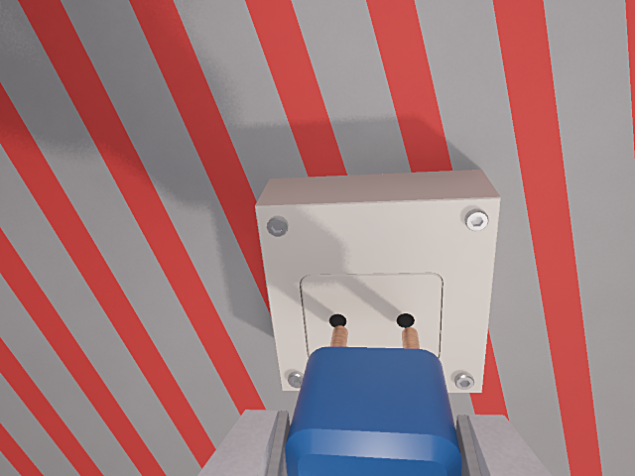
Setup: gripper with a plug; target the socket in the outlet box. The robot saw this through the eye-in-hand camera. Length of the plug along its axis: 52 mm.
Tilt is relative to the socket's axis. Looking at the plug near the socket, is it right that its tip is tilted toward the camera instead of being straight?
No

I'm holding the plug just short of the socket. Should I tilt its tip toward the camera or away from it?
Toward the camera.

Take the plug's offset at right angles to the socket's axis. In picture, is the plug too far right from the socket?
Yes

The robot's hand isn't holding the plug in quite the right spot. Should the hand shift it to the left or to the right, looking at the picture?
It should shift it to the left.

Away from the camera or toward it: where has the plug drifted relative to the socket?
Away from it

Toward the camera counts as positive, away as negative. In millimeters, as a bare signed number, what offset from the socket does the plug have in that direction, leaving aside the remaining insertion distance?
-1.3
